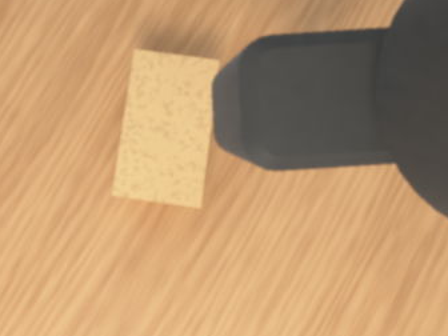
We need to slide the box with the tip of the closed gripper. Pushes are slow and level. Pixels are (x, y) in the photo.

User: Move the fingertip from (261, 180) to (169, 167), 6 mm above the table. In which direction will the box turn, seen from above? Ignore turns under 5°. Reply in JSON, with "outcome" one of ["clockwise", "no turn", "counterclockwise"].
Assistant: {"outcome": "clockwise"}
